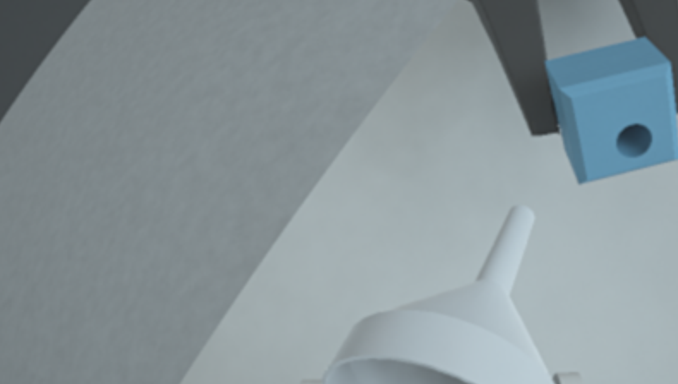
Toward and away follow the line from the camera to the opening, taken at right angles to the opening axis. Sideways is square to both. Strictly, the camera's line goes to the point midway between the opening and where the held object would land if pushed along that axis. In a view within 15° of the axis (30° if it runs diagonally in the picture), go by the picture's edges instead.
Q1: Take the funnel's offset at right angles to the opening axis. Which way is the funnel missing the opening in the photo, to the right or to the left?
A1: It's missing it to the left.
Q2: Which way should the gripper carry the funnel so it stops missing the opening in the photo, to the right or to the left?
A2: It should carry it to the right.
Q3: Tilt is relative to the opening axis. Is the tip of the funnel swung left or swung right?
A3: It's swung right.
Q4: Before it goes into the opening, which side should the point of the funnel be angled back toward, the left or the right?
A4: It should be angled back toward the left.
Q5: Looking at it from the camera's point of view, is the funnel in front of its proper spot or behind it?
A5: behind
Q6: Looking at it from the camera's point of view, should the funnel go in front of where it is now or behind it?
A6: front
